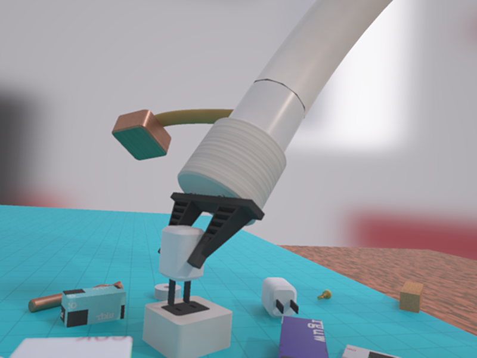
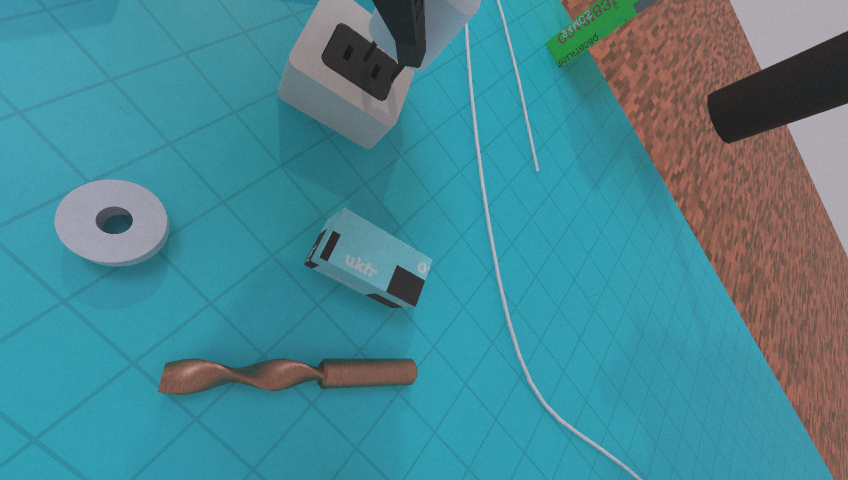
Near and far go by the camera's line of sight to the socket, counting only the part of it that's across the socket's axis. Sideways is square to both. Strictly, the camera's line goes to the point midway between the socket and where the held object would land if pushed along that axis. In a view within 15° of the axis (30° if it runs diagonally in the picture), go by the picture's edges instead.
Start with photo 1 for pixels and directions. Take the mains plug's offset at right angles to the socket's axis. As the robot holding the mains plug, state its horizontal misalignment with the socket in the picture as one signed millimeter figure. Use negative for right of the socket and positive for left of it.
+5.1 mm

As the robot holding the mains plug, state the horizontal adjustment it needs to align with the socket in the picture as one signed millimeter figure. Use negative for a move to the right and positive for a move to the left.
-5.1 mm

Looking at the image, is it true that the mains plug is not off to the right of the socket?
Yes

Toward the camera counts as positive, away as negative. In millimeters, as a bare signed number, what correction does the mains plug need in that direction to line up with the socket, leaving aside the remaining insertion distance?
-4.1

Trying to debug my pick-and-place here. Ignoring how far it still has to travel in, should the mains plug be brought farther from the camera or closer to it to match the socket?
Farther
